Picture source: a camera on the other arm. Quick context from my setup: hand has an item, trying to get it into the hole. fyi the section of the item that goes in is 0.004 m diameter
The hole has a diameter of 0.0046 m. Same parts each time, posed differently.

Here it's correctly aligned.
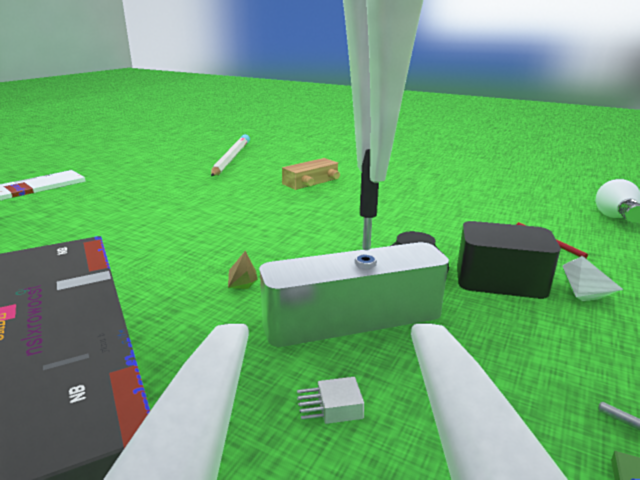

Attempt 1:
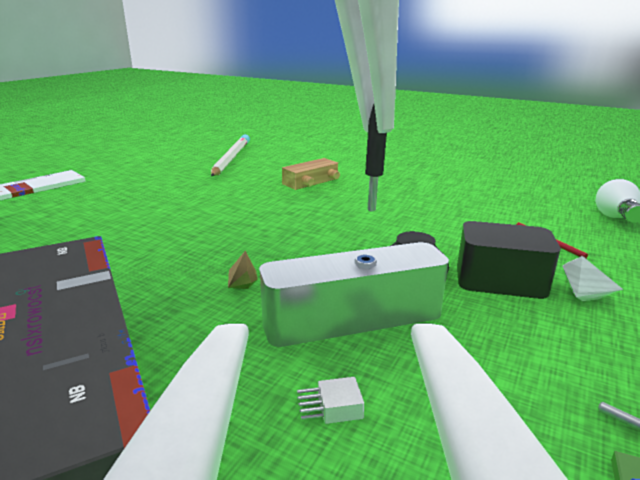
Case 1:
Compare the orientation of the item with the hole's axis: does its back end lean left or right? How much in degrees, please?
Right, 0.9°
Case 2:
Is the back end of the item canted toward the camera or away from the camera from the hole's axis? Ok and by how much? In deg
Toward, 2.3°
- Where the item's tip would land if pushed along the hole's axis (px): [368, 258]
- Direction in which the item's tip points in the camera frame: [-0.02, 0.88, 0.47]

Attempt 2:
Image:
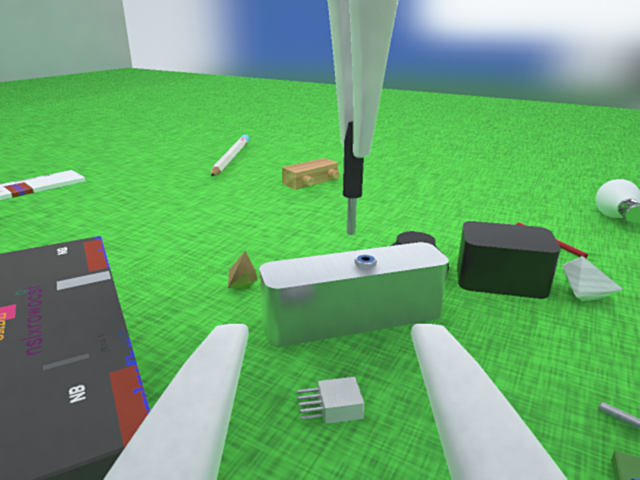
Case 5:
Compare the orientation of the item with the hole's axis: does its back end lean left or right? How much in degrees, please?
0.0°
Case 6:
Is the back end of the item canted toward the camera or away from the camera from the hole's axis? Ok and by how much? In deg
0.0°
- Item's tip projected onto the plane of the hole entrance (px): [349, 274]
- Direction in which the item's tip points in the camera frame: [-0.01, 0.90, 0.43]

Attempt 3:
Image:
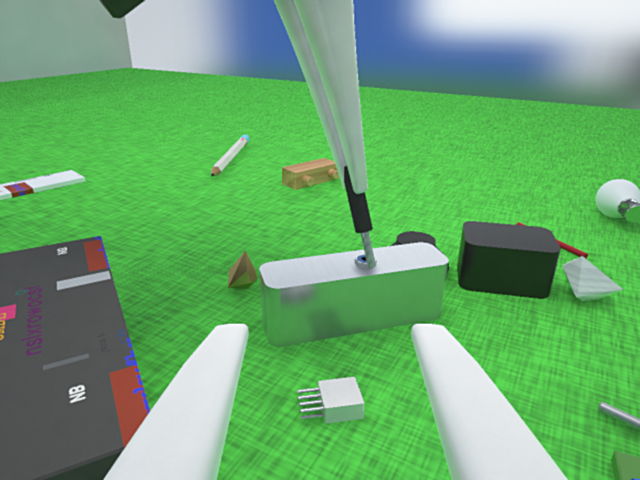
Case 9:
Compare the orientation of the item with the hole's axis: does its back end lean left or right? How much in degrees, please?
Left, 15.0°
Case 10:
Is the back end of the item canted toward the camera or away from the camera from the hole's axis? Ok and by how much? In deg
Away, 9.5°
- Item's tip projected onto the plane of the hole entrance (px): [372, 267]
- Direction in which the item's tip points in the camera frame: [0.23, 0.94, 0.24]

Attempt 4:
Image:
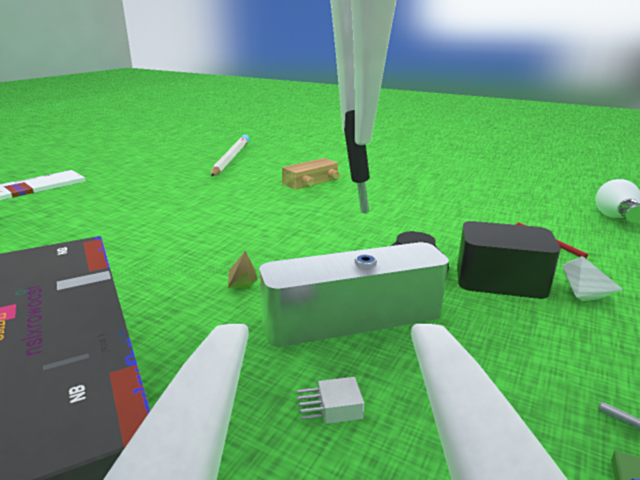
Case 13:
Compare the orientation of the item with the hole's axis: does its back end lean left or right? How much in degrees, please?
Left, 8.7°
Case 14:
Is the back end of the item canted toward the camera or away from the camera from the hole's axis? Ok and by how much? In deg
Toward, 11.8°
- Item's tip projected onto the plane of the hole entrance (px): [362, 259]
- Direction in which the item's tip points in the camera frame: [0.17, 0.80, 0.58]

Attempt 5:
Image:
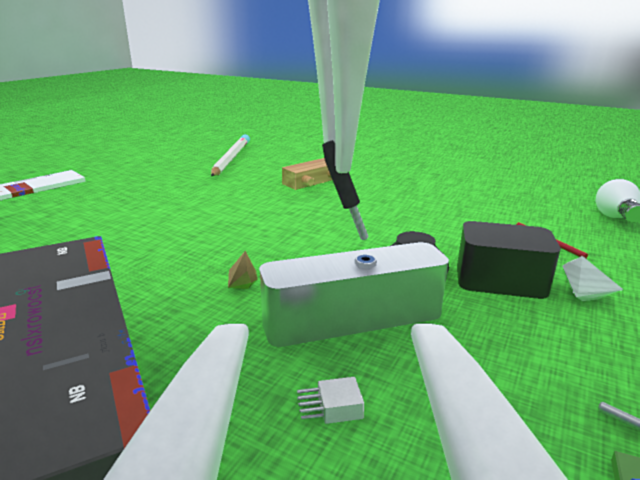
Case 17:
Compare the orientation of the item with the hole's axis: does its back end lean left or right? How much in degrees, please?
Left, 22.1°
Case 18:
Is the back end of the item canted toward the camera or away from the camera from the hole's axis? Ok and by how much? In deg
Away, 0.2°
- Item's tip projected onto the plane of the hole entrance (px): [363, 261]
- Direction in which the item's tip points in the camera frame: [0.37, 0.86, 0.36]

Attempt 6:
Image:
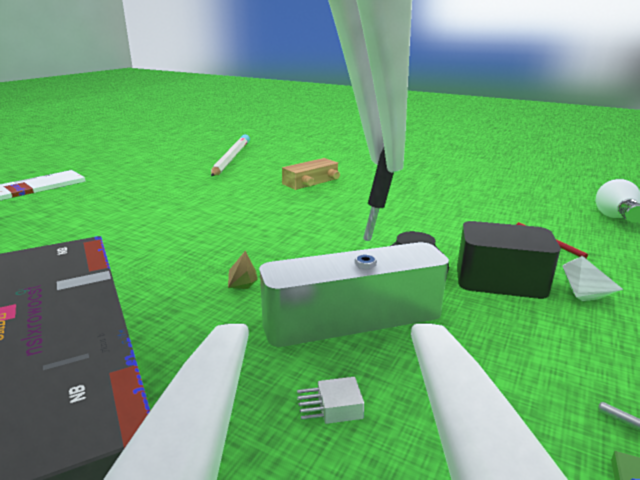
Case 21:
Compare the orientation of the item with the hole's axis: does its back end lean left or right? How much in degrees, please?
Right, 10.9°
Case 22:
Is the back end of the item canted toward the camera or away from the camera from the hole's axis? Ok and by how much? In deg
Away, 3.1°
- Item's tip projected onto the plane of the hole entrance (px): [365, 257]
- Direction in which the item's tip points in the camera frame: [-0.20, 0.90, 0.39]

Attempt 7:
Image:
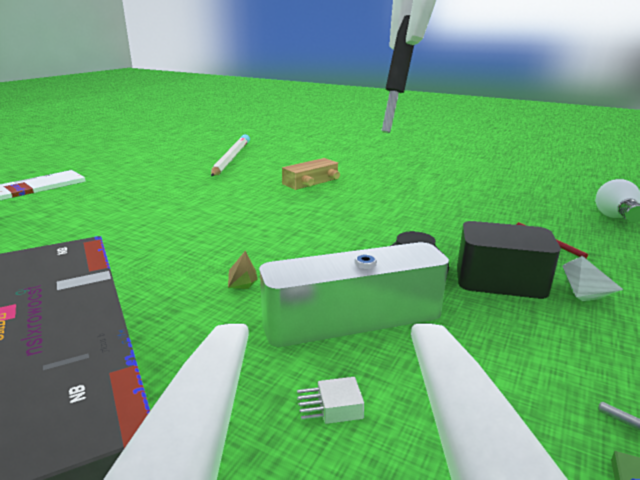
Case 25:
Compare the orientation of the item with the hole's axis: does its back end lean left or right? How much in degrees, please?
Right, 8.7°
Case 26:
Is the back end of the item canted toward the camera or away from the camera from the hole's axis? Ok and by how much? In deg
Away, 19.3°
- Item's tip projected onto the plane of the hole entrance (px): [377, 257]
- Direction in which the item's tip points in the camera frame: [-0.20, 0.97, 0.13]
